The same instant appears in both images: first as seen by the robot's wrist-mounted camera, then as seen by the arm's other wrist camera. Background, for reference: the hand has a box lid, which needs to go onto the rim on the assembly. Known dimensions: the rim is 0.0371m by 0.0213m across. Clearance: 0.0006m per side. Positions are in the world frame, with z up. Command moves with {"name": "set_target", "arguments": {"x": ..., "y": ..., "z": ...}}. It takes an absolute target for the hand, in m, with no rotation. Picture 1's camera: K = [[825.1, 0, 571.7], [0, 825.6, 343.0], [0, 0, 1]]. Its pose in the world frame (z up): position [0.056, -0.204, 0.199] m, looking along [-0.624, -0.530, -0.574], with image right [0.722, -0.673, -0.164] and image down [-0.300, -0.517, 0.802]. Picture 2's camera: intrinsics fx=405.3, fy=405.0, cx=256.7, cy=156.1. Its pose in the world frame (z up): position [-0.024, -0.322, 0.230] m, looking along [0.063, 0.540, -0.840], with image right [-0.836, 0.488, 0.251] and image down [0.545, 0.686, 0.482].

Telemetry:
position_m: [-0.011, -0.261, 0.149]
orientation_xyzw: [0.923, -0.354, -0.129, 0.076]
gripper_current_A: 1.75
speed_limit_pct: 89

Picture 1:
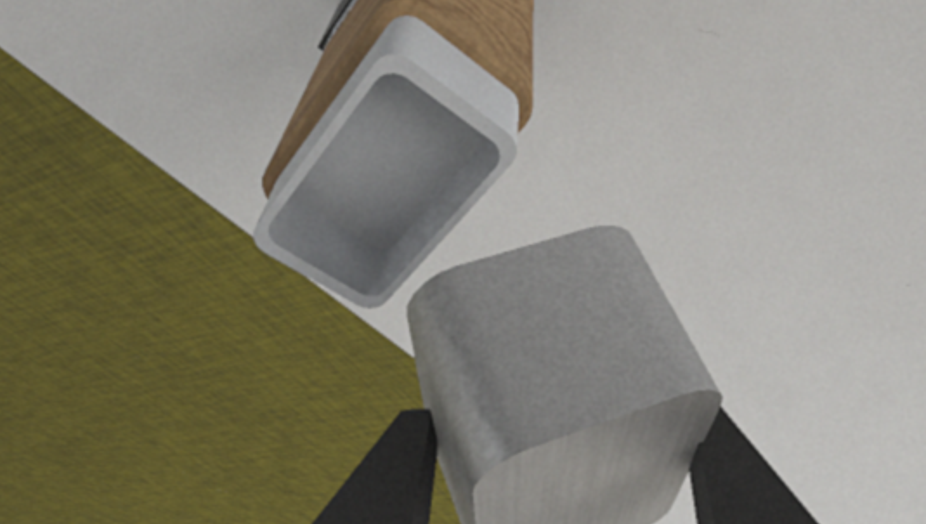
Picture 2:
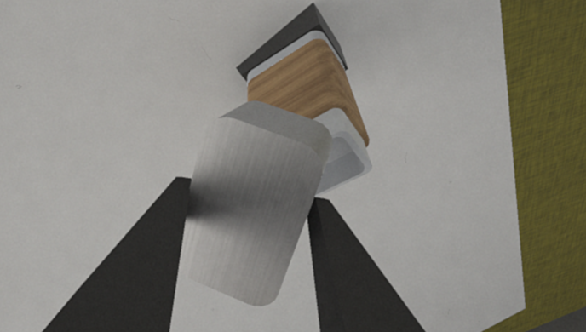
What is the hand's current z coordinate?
0.149 m

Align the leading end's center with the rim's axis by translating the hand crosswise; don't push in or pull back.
{"name": "set_target", "arguments": {"x": -0.018, "y": -0.240, "z": 0.150}}
